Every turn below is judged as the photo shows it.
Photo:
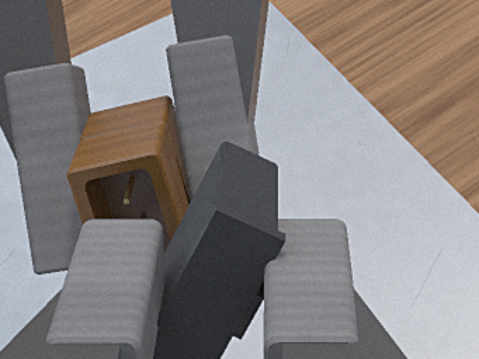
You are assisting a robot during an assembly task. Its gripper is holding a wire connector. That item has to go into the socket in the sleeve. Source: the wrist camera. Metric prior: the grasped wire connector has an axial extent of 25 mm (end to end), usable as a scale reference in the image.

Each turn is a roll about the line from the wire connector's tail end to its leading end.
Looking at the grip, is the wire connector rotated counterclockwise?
No
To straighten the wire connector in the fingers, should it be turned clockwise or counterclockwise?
Counterclockwise
